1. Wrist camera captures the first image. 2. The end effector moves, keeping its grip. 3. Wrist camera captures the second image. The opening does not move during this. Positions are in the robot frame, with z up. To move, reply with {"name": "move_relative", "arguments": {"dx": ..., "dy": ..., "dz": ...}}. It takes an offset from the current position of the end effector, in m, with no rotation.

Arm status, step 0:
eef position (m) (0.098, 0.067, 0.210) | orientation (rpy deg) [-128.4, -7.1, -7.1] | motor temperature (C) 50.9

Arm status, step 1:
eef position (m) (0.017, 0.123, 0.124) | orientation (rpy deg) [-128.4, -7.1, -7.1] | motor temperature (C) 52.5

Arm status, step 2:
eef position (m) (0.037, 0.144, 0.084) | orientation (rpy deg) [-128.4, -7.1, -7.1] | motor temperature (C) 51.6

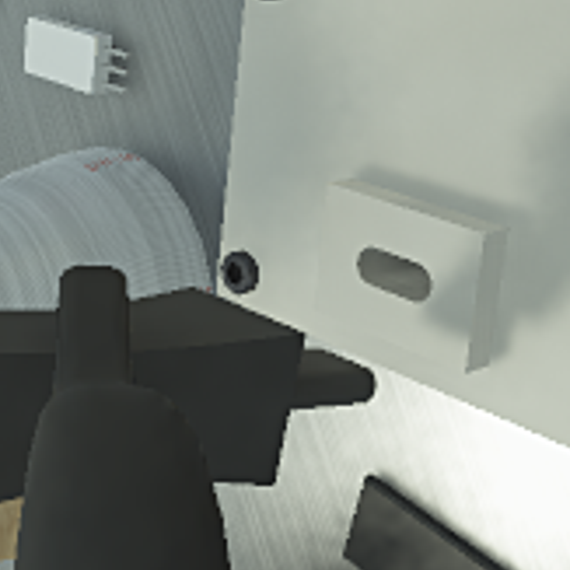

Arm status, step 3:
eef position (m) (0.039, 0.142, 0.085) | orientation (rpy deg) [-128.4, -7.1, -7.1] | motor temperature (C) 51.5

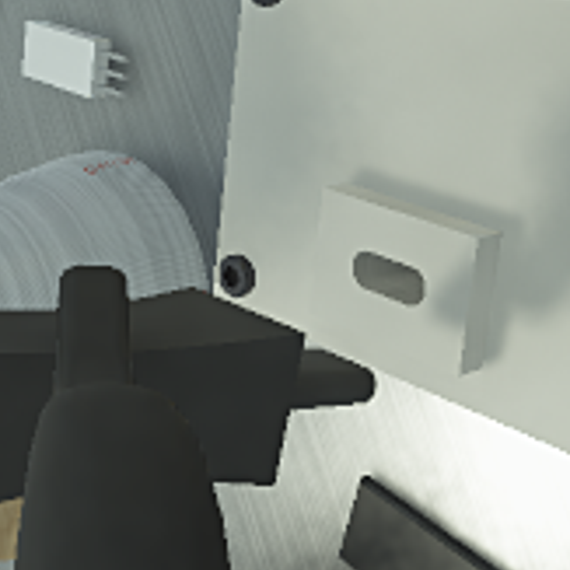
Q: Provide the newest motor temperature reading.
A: 51.5 C

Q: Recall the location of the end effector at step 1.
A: (0.017, 0.123, 0.124)
